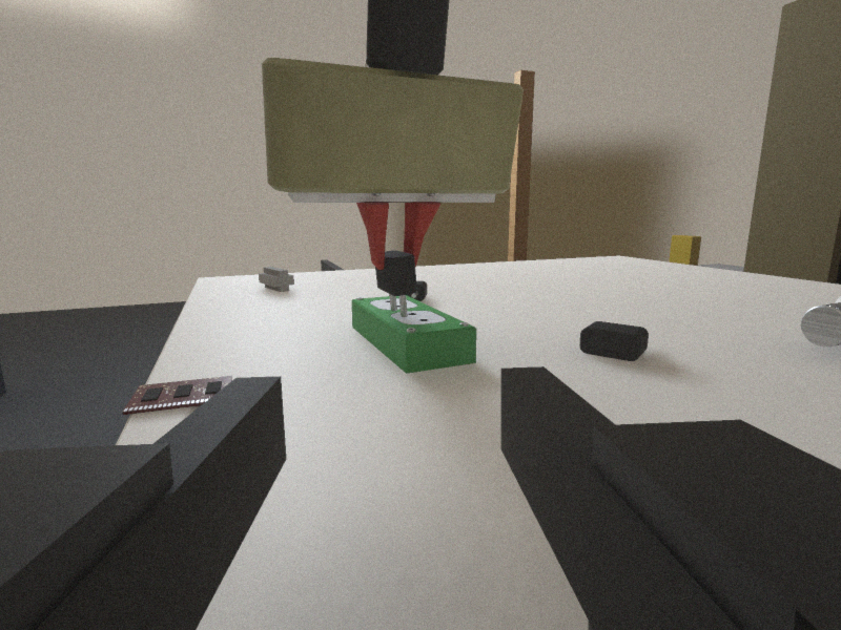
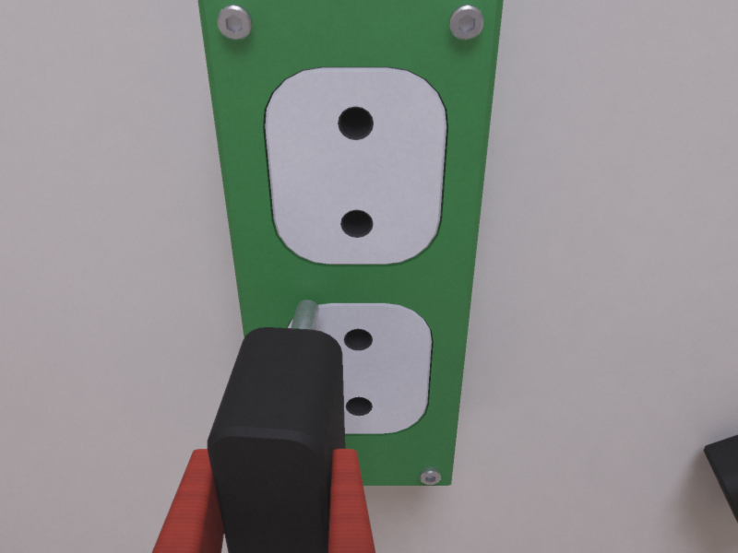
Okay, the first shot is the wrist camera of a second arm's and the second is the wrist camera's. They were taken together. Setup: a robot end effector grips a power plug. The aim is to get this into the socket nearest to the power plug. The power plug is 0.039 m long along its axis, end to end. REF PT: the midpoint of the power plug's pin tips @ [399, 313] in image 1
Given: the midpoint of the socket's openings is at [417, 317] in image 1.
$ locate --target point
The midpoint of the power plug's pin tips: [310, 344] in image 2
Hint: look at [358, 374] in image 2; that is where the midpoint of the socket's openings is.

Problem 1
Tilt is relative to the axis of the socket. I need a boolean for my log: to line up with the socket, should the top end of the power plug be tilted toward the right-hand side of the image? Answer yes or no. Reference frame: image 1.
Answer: yes
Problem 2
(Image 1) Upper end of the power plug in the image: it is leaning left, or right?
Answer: left
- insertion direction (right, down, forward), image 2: [0.00, -0.58, 0.81]
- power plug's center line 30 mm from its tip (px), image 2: [283, 464]
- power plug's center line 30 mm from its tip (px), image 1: [394, 268]
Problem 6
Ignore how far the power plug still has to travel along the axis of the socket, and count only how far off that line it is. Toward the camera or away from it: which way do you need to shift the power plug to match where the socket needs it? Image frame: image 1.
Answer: Toward
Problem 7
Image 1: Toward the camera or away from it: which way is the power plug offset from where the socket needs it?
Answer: Away
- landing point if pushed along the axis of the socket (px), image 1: [399, 315]
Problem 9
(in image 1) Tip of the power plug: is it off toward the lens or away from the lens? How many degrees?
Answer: Away from the lens, 1.9°
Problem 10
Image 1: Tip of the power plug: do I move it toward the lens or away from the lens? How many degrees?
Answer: Toward the lens, 1.9°
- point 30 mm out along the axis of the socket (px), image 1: [417, 270]
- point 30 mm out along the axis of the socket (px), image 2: [356, 494]
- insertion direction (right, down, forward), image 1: [0.00, 0.97, 0.22]
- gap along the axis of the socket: 1.2 mm
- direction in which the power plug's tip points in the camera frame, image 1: [0.08, 0.96, 0.26]
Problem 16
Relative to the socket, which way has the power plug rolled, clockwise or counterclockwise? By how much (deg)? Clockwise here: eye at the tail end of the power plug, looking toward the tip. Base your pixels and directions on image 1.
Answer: 0.0°
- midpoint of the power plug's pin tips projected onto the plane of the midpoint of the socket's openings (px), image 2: [311, 340]
